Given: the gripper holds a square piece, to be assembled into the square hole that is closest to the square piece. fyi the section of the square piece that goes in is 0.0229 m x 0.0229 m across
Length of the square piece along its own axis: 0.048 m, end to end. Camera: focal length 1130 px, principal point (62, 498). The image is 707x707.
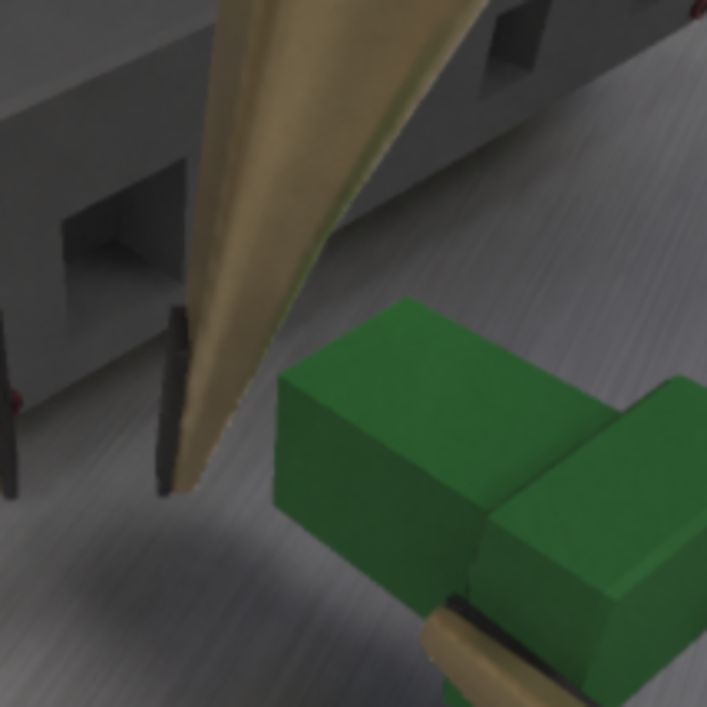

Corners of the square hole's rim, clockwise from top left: (60, 220), (187, 155), (183, 285), (69, 349)

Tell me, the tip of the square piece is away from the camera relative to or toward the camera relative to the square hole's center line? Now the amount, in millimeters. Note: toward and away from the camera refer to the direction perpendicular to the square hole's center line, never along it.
0 mm

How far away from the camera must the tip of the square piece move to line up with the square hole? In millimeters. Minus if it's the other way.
0
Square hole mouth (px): (126, 255)
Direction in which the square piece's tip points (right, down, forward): [-0.60, -0.53, 0.60]

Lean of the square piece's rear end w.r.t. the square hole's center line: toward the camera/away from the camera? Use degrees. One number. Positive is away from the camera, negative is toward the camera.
-4

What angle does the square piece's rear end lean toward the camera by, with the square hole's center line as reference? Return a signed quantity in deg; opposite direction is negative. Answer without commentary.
4

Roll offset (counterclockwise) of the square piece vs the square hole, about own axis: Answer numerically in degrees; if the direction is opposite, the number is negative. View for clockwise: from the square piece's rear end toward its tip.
0
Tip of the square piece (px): (337, 403)

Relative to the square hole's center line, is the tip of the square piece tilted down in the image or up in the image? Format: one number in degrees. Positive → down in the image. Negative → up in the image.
2

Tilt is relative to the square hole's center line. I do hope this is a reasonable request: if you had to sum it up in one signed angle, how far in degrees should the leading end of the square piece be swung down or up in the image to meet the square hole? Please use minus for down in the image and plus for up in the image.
+2°
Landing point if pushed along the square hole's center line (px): (124, 255)
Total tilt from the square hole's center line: 4°
